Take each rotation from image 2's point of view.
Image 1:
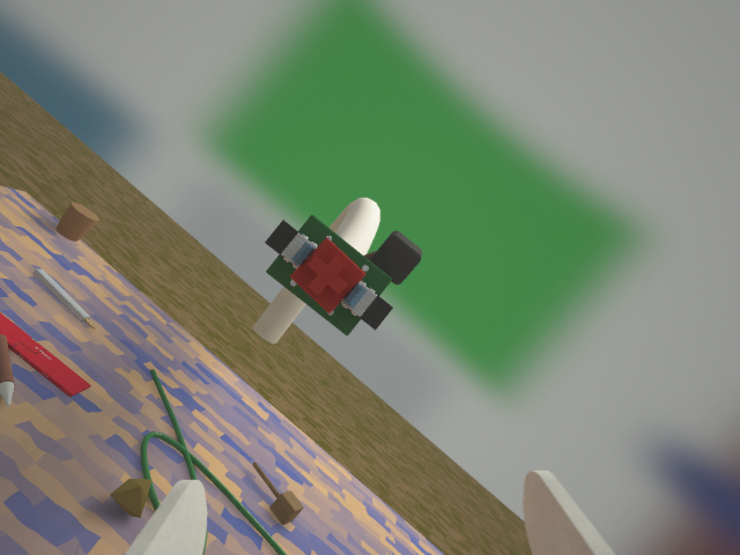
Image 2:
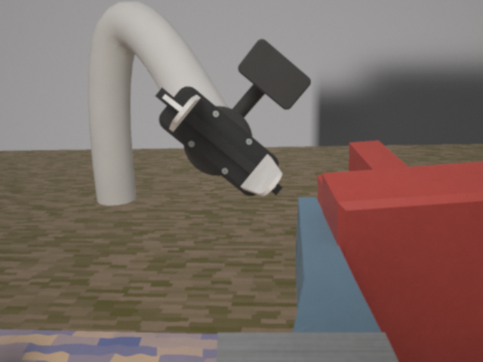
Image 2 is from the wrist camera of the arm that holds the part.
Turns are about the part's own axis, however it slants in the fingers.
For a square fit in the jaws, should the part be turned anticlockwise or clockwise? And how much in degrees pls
Clockwise, 5°
